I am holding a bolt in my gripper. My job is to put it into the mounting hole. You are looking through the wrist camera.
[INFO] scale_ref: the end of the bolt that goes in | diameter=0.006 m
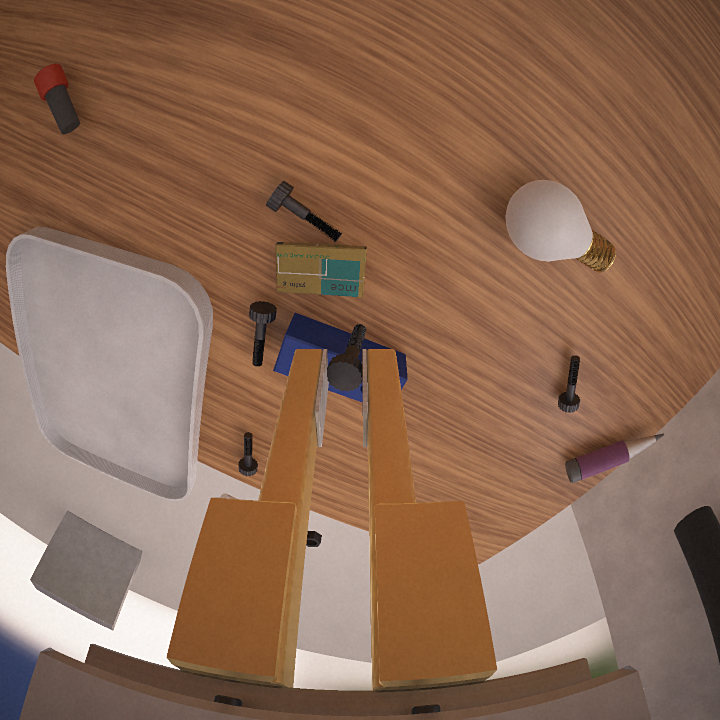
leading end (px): [360, 329]
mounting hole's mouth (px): [366, 389]
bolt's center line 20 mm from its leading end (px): [351, 353]
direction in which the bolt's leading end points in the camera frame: [0.17, -0.56, 0.81]
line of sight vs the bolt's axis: 32°
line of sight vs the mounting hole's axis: 38°
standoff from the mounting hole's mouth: 2.4 mm
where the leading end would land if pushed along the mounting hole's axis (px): [360, 326]
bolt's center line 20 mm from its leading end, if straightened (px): [357, 352]
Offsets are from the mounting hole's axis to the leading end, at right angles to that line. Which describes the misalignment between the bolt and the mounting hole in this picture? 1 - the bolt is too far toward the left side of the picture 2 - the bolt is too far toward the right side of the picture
1
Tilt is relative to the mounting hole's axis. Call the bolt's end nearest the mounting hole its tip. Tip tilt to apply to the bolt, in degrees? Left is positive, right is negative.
+7°
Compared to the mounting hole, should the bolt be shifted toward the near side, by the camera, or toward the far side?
Toward the far side, 36.2 mm.
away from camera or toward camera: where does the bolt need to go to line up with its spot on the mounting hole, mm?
away from camera, 36.2 mm
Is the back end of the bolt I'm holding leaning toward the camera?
No.
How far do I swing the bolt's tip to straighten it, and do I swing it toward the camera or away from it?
2°, away from the camera
